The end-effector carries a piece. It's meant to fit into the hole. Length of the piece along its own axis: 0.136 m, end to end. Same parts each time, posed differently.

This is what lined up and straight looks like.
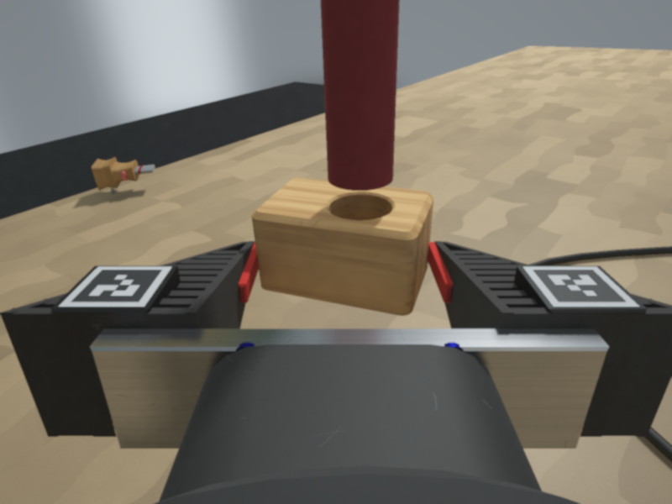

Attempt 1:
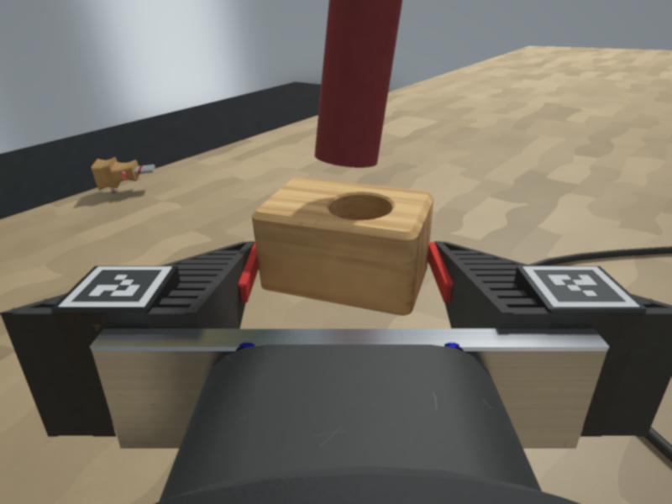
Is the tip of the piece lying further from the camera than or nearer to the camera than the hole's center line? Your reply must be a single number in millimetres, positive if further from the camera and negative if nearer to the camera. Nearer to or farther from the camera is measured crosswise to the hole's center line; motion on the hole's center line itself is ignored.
6

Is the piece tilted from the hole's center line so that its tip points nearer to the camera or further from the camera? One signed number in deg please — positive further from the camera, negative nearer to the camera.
-6

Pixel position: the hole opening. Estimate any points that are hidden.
x=360, y=205

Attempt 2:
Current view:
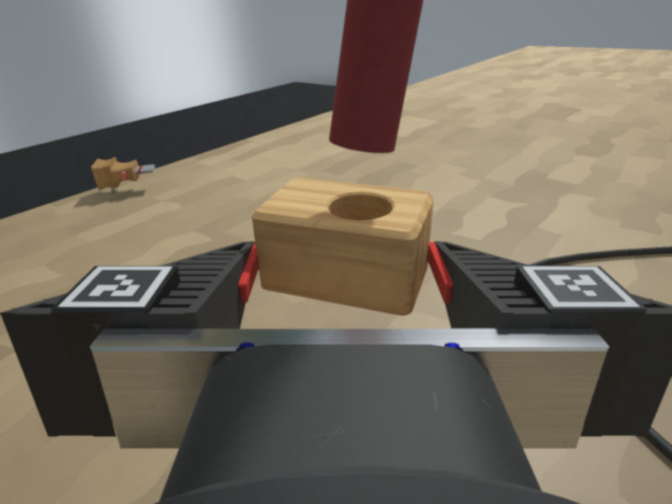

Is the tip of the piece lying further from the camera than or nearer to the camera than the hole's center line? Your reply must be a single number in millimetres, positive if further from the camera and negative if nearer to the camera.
2

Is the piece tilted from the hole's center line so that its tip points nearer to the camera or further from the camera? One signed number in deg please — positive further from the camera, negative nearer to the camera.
-6

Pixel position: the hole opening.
x=360, y=205

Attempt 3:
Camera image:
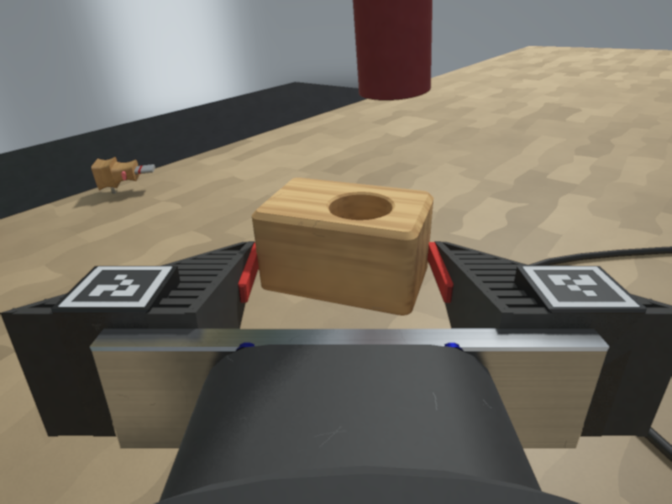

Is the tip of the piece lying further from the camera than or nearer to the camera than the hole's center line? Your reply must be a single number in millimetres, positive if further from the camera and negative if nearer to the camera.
1

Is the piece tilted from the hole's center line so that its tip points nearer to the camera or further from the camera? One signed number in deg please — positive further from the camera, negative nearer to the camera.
4

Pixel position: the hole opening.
x=360, y=205

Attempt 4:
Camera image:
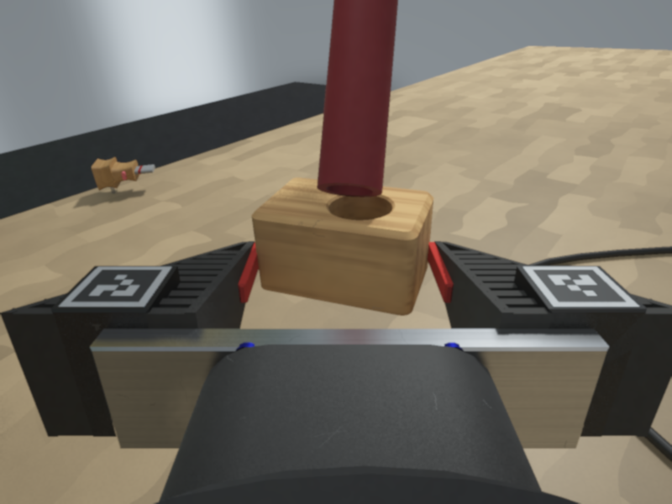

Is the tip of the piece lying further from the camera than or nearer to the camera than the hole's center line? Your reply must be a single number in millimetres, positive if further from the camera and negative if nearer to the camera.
-3

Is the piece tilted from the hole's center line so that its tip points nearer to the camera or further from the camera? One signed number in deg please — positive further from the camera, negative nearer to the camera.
-34

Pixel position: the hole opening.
x=360, y=205

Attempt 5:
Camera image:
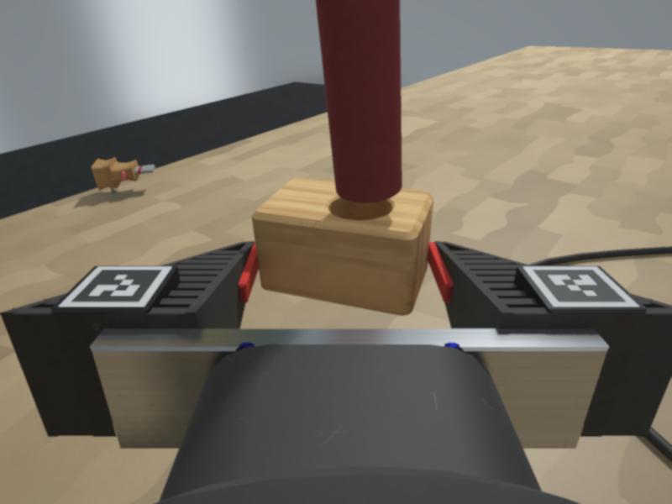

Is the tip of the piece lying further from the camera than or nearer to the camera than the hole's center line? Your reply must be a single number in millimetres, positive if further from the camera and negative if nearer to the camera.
-3

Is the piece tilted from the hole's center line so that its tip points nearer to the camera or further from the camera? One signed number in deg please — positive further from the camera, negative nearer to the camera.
5

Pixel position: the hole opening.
x=360, y=205
